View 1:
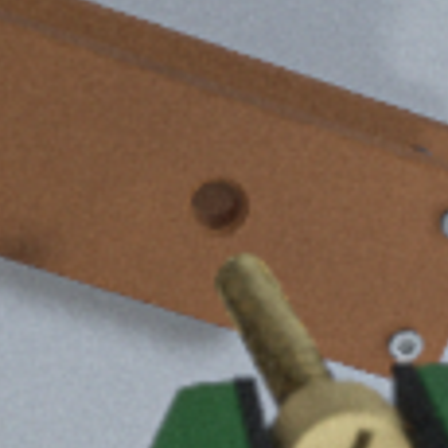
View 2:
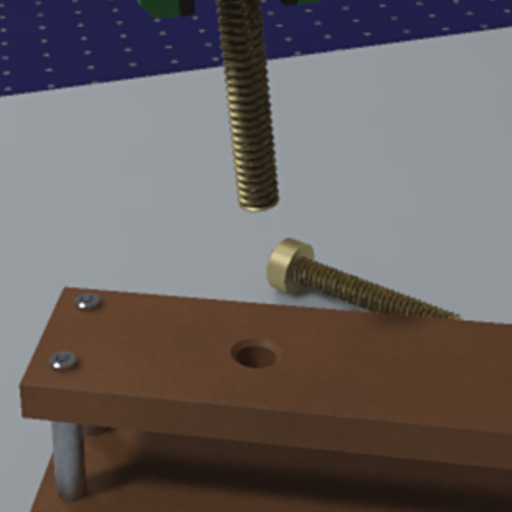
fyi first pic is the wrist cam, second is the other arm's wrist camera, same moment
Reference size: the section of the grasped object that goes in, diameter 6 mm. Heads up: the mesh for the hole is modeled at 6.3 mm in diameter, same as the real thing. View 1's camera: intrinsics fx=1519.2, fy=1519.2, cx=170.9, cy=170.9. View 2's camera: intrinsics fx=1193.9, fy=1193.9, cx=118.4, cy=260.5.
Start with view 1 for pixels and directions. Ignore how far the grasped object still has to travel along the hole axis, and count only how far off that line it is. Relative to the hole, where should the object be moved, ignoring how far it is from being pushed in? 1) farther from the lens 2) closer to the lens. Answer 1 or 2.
1
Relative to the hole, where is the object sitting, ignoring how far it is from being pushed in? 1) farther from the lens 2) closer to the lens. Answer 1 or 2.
2
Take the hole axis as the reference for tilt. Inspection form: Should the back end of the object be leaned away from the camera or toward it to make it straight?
The back end should be leaned 3° toward the camera.
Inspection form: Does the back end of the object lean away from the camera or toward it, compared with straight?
The back end leans 3° away from the camera.
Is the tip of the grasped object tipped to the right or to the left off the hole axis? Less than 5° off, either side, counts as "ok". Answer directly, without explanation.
left
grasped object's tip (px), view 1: [241, 279]
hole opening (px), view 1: [216, 207]
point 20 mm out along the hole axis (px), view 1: [230, 264]
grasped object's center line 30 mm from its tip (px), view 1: [313, 408]
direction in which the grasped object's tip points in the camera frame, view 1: [-0.16, -0.30, 0.94]
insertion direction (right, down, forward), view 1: [-0.05, -0.29, 0.96]
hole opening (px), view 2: [256, 352]
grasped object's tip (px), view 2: [258, 202]
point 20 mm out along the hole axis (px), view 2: [260, 239]
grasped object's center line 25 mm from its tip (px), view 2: [242, 35]
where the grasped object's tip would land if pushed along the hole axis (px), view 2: [253, 356]
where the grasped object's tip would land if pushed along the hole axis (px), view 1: [222, 200]
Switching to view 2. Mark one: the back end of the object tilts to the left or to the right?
left
